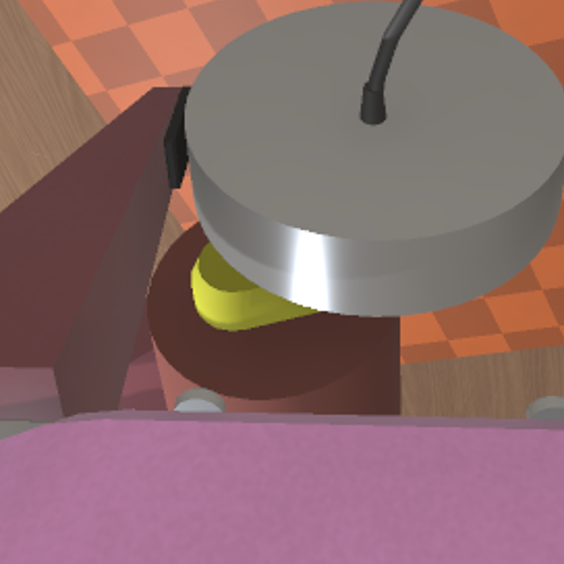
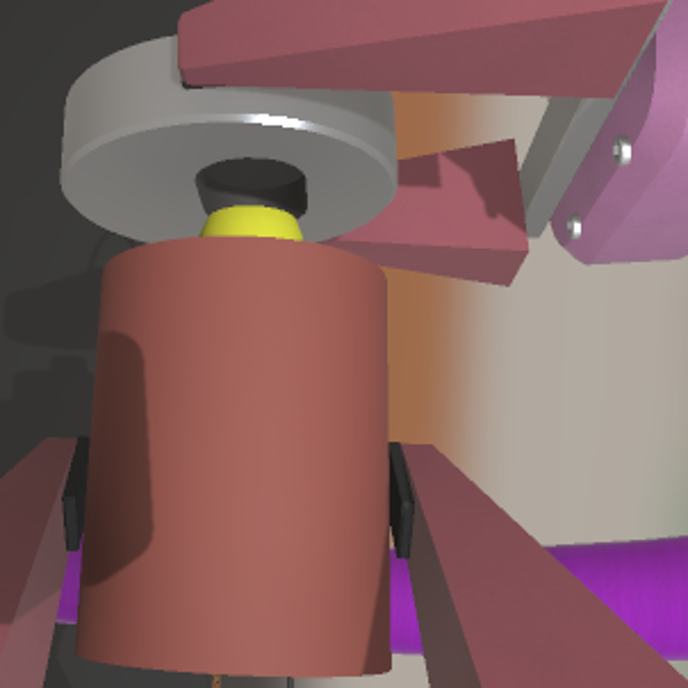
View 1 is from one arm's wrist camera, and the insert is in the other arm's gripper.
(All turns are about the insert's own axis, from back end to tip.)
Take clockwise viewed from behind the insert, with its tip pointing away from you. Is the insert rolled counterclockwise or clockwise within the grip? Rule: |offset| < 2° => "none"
Clockwise
